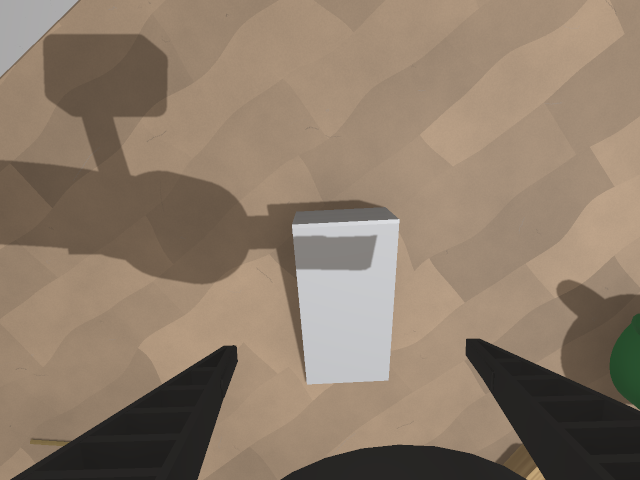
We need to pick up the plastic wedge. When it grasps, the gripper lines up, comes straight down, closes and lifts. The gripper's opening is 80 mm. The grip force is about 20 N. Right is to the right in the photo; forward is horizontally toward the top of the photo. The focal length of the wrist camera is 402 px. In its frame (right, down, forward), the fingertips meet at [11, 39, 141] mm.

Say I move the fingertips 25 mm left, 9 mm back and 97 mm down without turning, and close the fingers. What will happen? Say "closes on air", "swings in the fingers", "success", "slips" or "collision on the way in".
collision on the way in

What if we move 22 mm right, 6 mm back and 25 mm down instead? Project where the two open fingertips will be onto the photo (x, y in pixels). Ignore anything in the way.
[302, 335] and [495, 329]

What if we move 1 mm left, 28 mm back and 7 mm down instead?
[241, 409] and [449, 403]

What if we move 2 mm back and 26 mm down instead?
[249, 327] and [442, 322]
